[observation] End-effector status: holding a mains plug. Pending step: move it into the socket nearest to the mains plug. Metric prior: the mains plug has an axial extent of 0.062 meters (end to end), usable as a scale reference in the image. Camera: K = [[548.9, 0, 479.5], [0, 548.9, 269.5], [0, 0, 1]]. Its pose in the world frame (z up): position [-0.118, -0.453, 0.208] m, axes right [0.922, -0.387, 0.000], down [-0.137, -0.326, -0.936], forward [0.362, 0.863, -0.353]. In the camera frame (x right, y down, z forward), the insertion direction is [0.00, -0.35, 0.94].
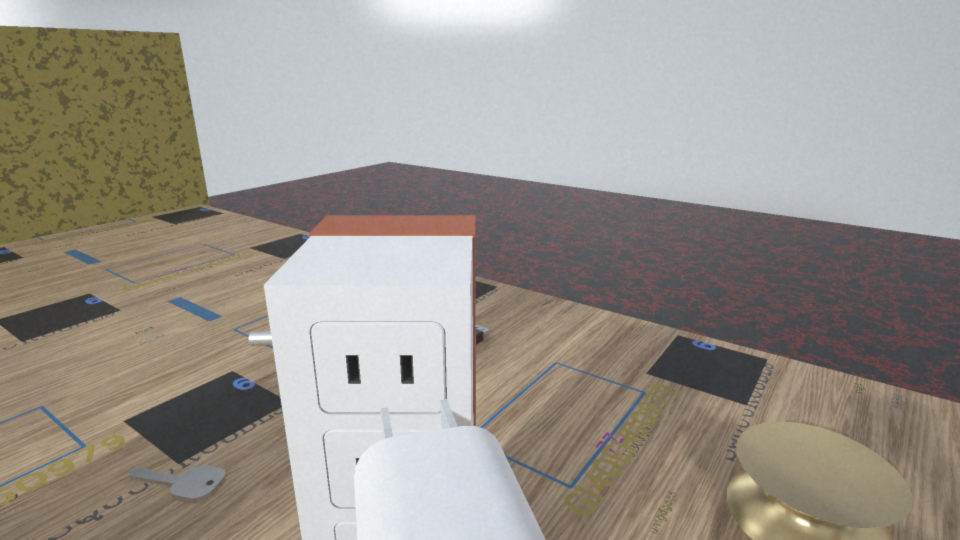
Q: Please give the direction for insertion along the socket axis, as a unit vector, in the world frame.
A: [0.39, 0.92, 0.00]

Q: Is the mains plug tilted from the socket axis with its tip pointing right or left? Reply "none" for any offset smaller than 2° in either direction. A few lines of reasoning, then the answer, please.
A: Tip at (414, 415)
30 mm back along its center line: (439, 512)
If it were straight, that would be at (394, 525)
The difference has a component of 40.1 px right
At about 6.05 px/mm, that's 40.1 / 6.05 = 6.6 mm
Its back end leans asin(6.6 / 30) = 13° that way, so its tip points left
Answer: left

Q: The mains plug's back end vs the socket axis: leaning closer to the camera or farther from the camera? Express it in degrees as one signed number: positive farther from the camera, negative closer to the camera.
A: -7

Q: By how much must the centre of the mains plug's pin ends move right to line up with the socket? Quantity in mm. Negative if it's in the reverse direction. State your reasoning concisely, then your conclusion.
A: Tip at (414, 415), socket at (380, 369)
Gap along the axis ≈ 13.7 mm
Pushed straight in, it lands at (421, 381)
Its miss has a component of 42.6 px right
Scale that way ≈ 4.22 px/mm
Offset = 42.6 / 4.22 = 10.1 mm
Answer: -10.1

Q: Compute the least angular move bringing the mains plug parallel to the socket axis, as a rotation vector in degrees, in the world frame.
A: [3, -1, -14]

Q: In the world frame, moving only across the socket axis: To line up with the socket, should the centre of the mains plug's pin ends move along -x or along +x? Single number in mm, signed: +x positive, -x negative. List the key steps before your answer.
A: Move right ≈ -10.1 mm, along [0.89, -0.37, -0.26]
Move farther from the camera ≈ -0.5 mm, along [-0.24, 0.10, -0.97]
x: -10.1 × 0.89 + -0.5 × -0.24 = -8.9 mm
Answer: -8.9

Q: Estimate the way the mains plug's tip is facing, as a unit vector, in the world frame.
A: [0.15, 0.99, -0.06]

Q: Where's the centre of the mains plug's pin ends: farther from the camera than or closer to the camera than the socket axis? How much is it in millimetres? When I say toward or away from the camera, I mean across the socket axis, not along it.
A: 0.5 mm farther

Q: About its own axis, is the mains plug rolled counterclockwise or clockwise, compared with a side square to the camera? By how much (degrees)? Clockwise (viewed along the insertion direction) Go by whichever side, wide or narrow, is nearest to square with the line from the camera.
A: 10° clockwise
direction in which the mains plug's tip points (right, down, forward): [-0.25, -0.29, 0.93]
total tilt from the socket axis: 15°
